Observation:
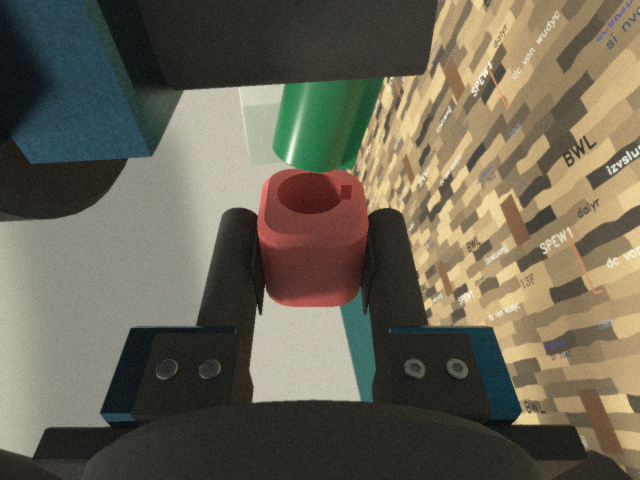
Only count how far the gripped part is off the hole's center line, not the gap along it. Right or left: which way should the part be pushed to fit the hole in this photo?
It should be pushed to the right.
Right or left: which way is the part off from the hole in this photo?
It's off to the left.
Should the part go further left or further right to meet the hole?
right
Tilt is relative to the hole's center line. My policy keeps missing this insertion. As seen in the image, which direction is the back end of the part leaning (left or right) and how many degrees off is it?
Right, 14 degrees
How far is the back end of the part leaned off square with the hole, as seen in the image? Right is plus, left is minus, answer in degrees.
14°
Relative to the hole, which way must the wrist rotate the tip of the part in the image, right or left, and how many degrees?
Right, 14 degrees
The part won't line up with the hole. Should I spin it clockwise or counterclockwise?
Spin it 6° counterclockwise.
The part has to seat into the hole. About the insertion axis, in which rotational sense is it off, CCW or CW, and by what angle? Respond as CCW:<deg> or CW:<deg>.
CW:6
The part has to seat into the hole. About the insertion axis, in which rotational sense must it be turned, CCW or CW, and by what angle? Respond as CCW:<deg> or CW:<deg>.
CCW:6
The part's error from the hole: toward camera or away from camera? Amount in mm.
Toward camera, 9.3 mm.
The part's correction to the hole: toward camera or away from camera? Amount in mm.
Away from camera, 9.3 mm.
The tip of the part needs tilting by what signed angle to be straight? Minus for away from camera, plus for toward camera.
-6°
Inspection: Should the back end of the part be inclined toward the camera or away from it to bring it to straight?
The back end should be inclined 6° toward the camera.
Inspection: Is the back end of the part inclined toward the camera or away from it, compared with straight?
The back end is inclined 6° away from the camera.
